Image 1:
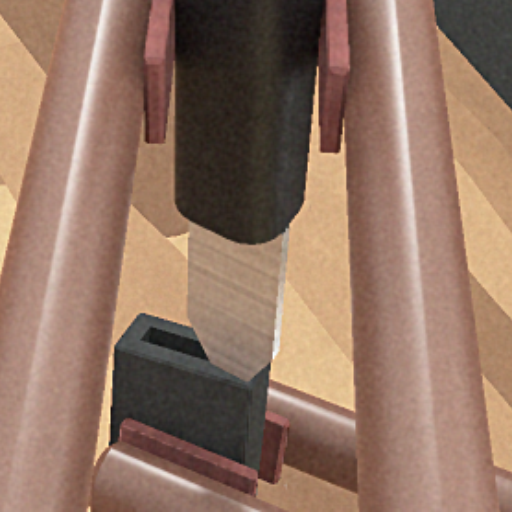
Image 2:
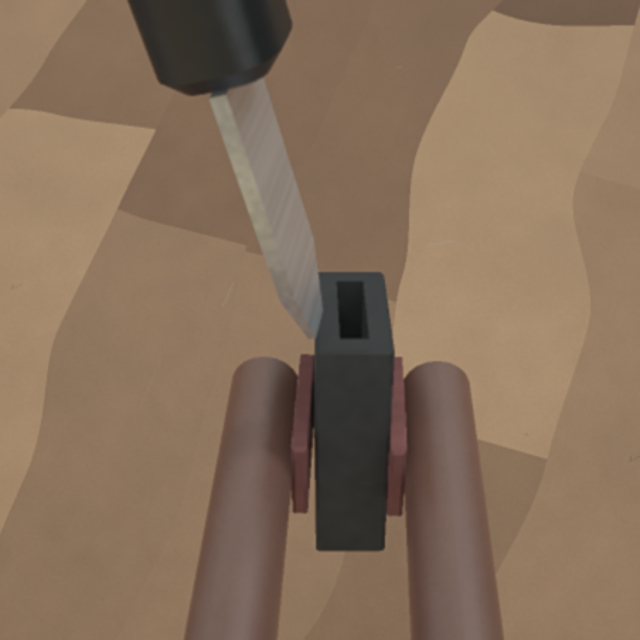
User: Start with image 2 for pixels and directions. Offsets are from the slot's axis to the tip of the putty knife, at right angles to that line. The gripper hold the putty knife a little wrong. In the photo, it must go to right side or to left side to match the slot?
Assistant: Right side
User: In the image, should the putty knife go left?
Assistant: No
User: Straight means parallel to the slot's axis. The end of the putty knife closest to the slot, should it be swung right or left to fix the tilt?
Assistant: It should be swung left.
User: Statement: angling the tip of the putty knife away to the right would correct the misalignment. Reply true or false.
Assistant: false
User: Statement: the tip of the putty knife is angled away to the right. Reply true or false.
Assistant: true
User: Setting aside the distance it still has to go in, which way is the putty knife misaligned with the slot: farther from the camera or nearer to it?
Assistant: Nearer
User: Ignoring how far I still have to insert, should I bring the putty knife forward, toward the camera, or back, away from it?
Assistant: I should bring it back.
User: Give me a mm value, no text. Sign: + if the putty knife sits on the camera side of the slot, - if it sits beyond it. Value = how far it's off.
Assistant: 7
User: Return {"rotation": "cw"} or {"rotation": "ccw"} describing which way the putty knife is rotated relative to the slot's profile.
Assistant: {"rotation": "cw"}
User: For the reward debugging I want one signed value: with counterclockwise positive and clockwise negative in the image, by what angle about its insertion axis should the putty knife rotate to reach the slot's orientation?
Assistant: 10°
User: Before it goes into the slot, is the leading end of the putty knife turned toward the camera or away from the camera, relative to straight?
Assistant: away
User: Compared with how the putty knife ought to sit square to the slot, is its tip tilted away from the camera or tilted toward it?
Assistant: Away from the camera
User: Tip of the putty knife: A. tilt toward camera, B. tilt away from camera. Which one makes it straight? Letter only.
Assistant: A
